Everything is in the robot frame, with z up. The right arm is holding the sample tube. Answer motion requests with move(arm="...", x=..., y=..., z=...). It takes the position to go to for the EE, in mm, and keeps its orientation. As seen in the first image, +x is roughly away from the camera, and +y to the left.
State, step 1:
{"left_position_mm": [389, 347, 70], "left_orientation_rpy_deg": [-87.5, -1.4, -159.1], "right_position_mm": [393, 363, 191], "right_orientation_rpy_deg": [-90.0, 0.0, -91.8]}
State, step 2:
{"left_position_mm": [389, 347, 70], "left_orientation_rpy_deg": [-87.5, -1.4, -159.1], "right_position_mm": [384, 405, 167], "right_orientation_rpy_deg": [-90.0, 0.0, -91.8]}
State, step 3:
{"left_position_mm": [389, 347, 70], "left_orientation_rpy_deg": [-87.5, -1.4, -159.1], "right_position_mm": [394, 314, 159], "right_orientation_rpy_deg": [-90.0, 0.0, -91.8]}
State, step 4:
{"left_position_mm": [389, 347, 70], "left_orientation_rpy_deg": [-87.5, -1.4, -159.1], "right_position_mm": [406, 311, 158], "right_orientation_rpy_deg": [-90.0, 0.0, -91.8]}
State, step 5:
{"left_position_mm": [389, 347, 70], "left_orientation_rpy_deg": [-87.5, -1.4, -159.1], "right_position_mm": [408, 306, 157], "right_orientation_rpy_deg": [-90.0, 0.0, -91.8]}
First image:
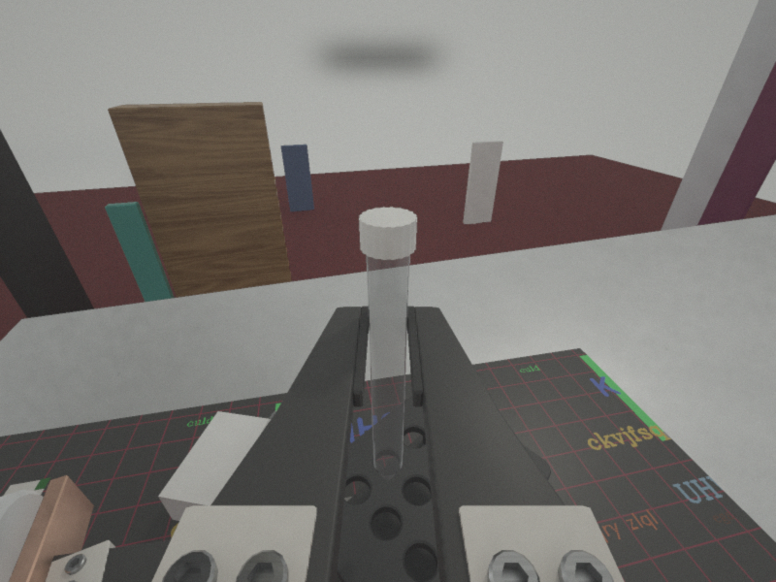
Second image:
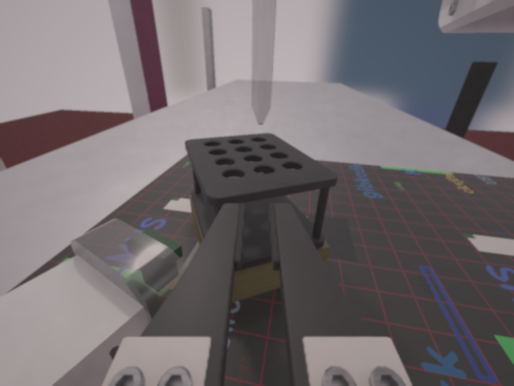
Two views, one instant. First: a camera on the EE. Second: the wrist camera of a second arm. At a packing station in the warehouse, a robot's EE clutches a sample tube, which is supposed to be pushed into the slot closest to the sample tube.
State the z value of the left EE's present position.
70 mm
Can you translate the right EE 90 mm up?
move(arm="right", x=408, y=306, z=247)
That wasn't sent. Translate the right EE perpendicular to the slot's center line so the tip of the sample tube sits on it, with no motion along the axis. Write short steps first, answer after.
Now at [408, 306, 157]
Move by [-3, 1, 0]
x: 408 - 3 = 405
y: 306 + 1 = 307
z: 157 + 0 = 157
=> move(arm="right", x=405, y=307, z=157)
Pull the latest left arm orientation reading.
[-87.5, -1.4, -159.1]
